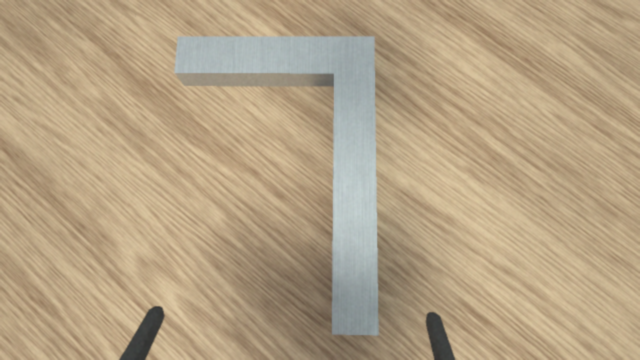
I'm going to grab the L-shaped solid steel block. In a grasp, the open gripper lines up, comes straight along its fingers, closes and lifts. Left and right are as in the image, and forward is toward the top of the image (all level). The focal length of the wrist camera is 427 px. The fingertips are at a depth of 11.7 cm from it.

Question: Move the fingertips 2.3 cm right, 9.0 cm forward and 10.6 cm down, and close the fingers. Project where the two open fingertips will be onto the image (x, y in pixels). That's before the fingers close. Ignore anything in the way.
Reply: [289, 129] and [417, 131]

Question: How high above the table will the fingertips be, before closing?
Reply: 0.7 cm

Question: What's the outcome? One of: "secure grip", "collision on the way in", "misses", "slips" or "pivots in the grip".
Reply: secure grip
